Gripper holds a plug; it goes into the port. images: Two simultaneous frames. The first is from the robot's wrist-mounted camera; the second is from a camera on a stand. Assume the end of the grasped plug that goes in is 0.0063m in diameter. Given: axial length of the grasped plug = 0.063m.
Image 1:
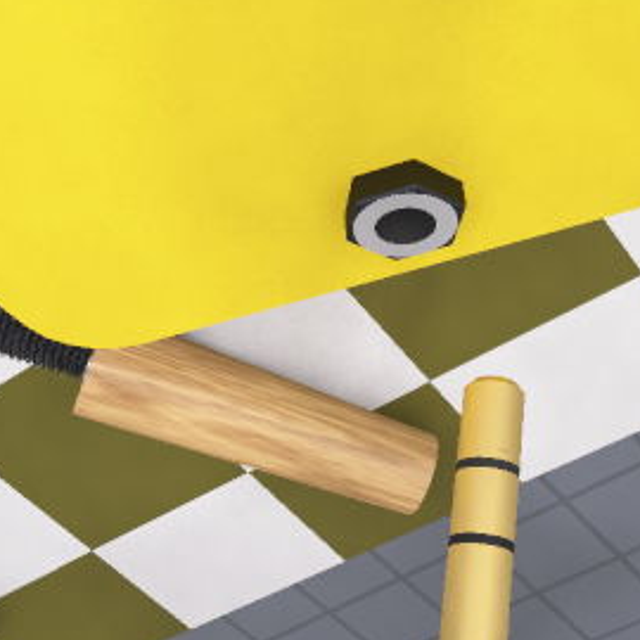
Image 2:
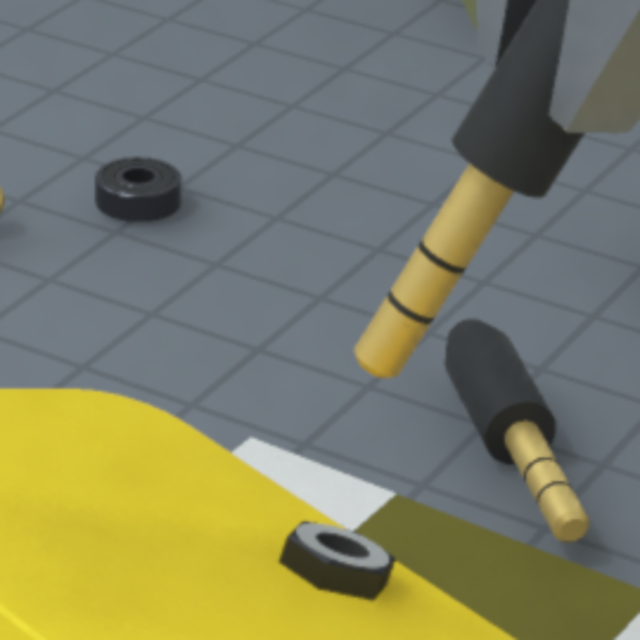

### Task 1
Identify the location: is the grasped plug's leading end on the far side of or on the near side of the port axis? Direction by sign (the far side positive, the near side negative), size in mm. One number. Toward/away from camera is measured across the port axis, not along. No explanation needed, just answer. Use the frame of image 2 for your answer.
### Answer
7
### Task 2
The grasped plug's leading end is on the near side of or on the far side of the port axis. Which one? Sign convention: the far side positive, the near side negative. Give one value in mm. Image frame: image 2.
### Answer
7
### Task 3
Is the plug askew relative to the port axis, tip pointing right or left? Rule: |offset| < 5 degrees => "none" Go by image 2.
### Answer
Left
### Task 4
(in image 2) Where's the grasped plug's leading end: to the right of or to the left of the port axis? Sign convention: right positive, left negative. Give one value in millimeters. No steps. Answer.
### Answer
-4
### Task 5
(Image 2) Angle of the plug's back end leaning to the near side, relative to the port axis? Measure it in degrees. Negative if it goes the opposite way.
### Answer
6
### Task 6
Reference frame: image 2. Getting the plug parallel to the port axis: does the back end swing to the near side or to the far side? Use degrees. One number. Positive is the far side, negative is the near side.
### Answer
6
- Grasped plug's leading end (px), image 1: (495, 383)
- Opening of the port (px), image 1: (405, 226)
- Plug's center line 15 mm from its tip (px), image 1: (483, 526)
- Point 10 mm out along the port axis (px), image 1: (413, 300)
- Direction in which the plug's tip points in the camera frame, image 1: [0.12, -0.89, 0.44]
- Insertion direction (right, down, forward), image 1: [-0.08, -0.83, 0.56]
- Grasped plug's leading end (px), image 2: (372, 367)
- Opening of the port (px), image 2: (342, 545)
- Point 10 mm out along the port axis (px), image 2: (368, 471)
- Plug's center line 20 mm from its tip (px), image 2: (455, 234)
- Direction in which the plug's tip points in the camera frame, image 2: [-0.48, 0.79, 0.38]
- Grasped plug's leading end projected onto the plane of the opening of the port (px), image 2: (319, 519)
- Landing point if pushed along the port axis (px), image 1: (471, 223)
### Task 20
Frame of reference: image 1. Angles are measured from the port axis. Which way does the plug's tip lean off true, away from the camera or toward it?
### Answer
Toward
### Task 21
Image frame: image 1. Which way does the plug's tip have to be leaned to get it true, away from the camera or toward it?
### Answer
Away
